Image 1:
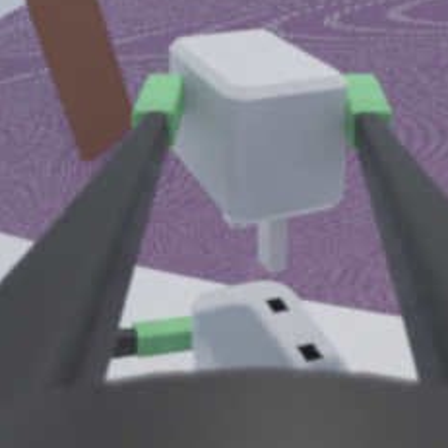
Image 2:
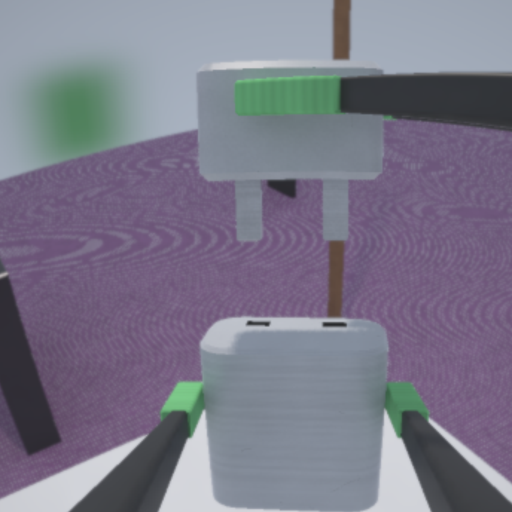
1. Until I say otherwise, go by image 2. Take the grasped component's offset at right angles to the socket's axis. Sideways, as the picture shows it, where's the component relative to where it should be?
Too far left

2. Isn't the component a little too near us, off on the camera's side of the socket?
Yes
